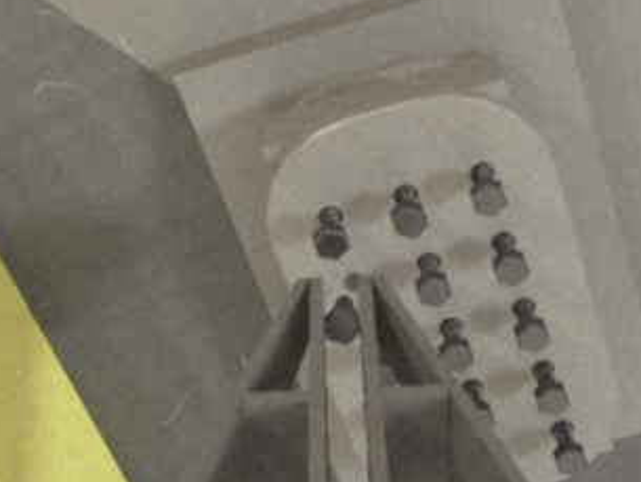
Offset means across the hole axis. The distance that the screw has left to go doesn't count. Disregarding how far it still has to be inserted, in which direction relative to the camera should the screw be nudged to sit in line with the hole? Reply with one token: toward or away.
toward
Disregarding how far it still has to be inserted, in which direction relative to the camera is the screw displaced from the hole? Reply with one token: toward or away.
away
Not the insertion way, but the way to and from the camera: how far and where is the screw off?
1.0 mm too far from the camera
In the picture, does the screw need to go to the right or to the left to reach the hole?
It needs to go to the right.
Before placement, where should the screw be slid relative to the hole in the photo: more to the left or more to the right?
It should be slid more to the right.
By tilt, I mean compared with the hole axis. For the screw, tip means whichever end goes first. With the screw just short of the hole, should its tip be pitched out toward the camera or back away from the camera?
Out toward the camera
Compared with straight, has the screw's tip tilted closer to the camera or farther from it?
Farther from the camera.
